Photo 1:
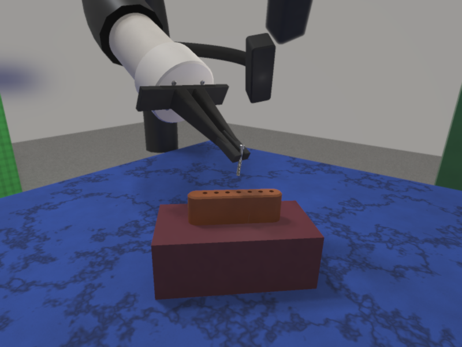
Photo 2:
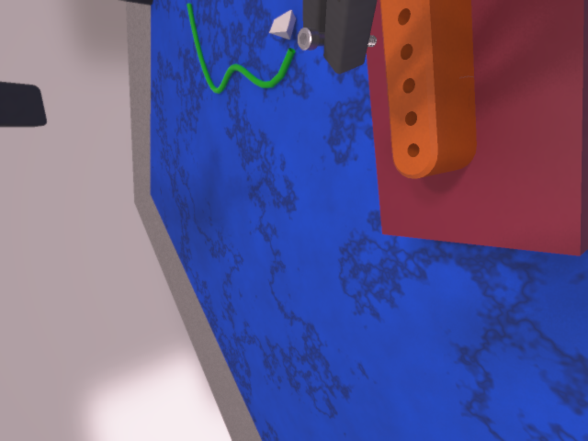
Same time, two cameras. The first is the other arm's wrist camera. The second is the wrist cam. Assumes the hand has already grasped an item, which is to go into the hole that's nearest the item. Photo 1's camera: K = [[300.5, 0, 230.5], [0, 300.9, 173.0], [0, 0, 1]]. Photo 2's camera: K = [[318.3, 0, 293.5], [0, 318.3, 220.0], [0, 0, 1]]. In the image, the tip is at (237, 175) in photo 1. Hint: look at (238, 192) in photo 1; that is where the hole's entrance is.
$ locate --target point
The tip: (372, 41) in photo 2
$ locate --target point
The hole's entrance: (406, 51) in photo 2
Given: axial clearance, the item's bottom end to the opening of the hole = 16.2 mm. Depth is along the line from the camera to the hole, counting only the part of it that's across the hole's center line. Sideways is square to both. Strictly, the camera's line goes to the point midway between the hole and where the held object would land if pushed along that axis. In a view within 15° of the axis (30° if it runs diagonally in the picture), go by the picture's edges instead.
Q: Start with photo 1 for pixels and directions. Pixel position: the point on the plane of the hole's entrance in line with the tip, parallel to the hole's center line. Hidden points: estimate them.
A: (237, 192)
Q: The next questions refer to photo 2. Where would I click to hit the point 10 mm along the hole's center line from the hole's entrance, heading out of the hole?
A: (386, 48)
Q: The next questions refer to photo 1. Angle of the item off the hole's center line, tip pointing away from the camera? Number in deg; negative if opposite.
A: -5
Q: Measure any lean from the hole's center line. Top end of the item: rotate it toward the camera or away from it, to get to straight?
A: Toward
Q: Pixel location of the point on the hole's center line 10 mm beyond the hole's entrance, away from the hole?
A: (239, 181)
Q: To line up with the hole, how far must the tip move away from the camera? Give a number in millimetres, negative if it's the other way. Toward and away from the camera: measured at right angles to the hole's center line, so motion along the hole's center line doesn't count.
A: 0
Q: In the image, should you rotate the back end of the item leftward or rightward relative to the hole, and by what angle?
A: Leftward, 6°
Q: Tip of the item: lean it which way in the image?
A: Right
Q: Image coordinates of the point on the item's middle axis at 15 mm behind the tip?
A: (240, 159)
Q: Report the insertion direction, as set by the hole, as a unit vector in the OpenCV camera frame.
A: [-0.03, 0.94, 0.34]
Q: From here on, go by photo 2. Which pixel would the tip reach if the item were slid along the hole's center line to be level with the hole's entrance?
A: (406, 47)
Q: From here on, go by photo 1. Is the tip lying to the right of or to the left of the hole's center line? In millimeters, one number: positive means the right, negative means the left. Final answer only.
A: -1
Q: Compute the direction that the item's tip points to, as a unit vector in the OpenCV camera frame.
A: [-0.14, 0.96, 0.25]
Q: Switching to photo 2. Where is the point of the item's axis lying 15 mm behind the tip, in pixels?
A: (338, 40)
